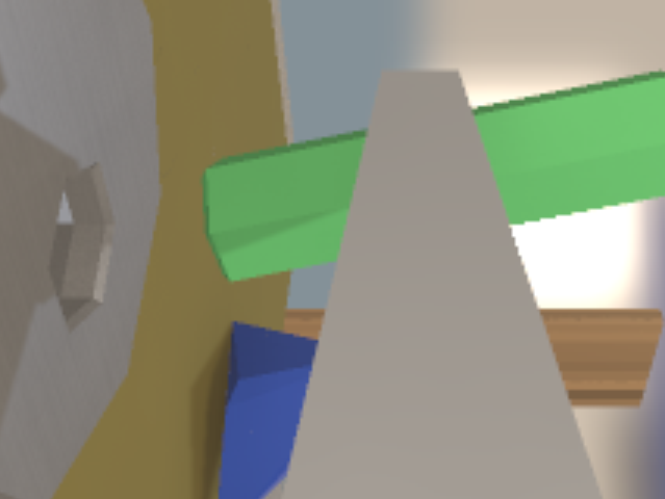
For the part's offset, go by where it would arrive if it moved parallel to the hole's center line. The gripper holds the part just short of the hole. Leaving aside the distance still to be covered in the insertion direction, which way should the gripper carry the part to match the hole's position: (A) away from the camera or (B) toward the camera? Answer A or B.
B

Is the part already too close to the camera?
No

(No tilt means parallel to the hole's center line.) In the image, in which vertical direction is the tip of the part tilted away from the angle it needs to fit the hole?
Down

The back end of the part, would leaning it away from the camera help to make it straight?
Yes

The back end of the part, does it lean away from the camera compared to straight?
No

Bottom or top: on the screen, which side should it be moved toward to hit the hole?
bottom

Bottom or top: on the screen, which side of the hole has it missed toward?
top
